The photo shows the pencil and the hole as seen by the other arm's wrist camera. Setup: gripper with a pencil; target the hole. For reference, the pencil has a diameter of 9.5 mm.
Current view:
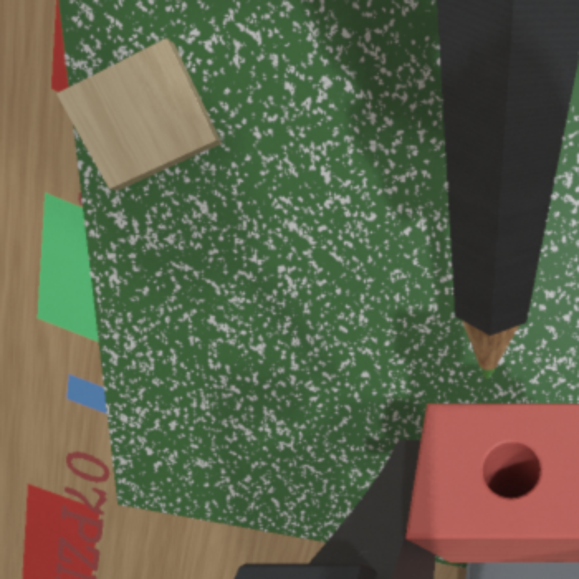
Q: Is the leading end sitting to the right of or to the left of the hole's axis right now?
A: Left
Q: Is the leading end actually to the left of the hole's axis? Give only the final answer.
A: Yes
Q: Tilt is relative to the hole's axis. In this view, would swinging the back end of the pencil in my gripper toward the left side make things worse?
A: No
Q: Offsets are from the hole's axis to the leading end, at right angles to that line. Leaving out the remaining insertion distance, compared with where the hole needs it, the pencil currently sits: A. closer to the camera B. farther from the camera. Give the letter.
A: B
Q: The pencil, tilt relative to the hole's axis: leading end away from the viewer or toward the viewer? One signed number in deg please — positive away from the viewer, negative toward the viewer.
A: 1.6
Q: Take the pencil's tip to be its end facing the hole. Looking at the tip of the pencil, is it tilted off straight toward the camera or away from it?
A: Away
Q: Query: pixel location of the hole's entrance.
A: [511, 468]
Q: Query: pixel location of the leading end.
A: [487, 376]
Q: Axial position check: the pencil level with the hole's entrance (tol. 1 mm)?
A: No
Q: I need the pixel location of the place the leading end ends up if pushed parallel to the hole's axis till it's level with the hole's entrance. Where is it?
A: [495, 419]
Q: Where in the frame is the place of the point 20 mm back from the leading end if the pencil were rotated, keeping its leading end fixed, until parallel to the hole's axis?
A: [468, 277]
